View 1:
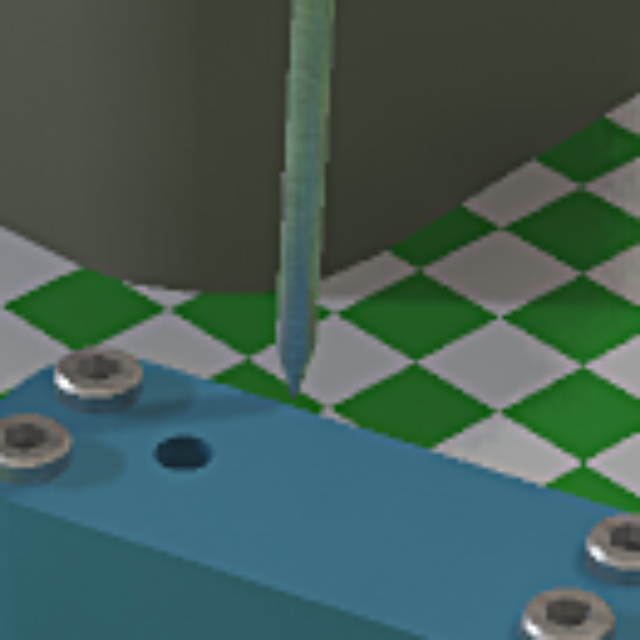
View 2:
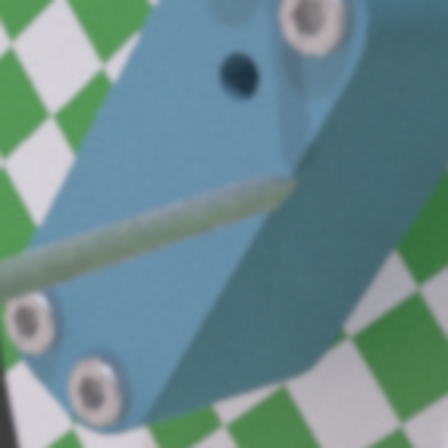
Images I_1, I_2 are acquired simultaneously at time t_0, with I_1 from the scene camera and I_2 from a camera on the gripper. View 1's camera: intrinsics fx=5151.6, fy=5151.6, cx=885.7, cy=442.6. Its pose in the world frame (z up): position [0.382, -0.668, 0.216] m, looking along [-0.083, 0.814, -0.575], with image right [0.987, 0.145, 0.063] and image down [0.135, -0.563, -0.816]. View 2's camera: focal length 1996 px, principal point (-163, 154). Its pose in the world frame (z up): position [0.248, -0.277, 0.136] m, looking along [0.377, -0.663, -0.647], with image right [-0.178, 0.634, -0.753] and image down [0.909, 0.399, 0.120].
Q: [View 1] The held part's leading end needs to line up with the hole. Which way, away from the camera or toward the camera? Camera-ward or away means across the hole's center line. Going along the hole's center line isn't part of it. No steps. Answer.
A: Toward

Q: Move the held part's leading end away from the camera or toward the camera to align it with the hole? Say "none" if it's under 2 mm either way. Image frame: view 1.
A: Toward

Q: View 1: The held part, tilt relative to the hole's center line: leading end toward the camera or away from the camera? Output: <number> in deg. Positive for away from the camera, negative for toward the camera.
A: -4

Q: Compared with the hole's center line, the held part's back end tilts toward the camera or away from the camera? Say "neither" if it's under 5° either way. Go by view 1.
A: neither

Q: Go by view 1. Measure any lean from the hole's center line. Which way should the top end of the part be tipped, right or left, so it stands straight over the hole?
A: It should be tipped left.
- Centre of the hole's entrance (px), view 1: (183, 453)
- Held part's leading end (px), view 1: (293, 396)
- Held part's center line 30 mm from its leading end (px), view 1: (312, 33)
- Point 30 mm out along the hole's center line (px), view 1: (177, 100)
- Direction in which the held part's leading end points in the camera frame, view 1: [-0.10, 0.85, 0.51]
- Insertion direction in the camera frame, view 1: [-0.06, 0.82, 0.58]
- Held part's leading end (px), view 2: (297, 181)
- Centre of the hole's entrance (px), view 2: (239, 77)
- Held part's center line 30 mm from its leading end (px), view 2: (76, 257)
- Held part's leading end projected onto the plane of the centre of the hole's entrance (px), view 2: (299, 181)
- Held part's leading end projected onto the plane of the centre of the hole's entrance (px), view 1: (293, 398)

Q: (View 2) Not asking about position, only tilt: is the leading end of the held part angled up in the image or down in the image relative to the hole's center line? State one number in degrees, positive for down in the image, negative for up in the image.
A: -4

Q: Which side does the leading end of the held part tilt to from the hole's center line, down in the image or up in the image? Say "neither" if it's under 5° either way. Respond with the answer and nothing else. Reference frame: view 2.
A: neither

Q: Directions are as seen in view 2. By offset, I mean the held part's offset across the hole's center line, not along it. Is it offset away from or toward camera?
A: Toward
